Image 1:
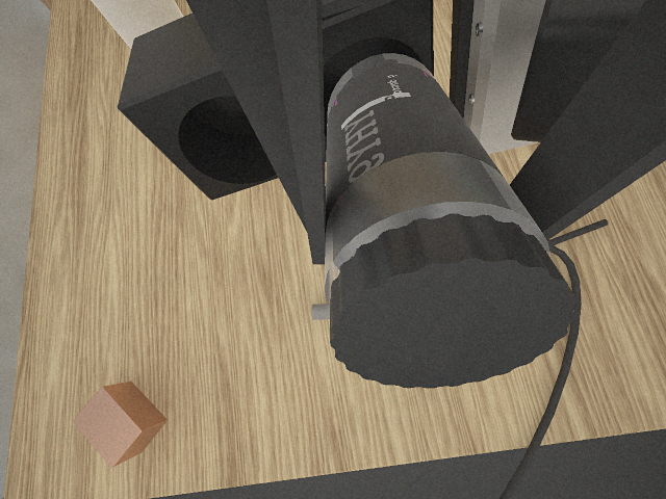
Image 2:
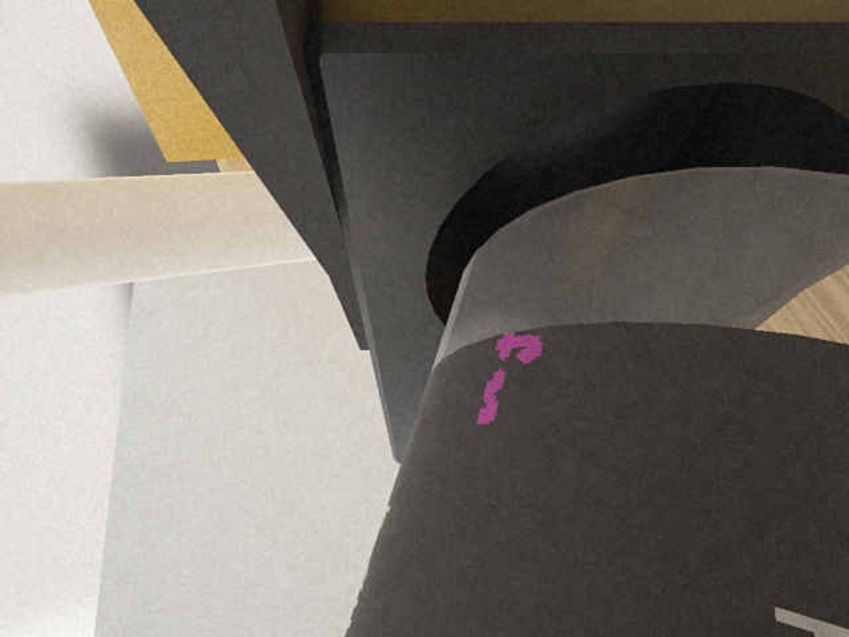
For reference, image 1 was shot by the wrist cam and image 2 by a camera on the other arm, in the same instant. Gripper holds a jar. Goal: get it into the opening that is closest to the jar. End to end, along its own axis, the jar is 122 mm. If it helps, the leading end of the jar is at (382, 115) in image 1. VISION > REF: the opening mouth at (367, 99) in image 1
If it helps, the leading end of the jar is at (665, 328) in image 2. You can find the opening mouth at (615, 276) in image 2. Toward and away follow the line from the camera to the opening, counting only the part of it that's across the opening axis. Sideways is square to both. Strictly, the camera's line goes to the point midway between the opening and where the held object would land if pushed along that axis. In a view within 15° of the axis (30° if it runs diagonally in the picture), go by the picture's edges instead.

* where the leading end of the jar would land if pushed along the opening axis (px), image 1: (377, 99)
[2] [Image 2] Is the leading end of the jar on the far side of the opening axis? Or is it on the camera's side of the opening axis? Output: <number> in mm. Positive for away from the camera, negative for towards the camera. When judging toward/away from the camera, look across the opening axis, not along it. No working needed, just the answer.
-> -2.9
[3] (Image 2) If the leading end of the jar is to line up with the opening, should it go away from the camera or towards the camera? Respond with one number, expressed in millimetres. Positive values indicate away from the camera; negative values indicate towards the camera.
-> 2.9
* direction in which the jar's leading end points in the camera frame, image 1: [-0.01, -0.70, 0.72]
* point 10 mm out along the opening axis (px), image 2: (633, 331)
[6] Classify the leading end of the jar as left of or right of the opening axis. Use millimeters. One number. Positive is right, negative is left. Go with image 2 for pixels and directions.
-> 3.8
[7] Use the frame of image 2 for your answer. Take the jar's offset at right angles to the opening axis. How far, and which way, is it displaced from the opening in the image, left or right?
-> 3.8 mm right
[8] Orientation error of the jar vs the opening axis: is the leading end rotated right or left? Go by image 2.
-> right
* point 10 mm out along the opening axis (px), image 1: (372, 112)
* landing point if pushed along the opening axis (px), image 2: (638, 257)
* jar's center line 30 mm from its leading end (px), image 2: (654, 592)
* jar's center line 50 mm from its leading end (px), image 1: (398, 169)
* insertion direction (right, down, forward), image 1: [-0.17, -0.85, 0.50]
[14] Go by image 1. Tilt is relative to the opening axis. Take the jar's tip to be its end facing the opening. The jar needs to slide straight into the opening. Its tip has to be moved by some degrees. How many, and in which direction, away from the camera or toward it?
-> 18 degrees, toward the camera.
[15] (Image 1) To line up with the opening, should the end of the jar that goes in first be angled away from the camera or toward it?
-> toward
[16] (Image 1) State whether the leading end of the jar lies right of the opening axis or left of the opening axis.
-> right
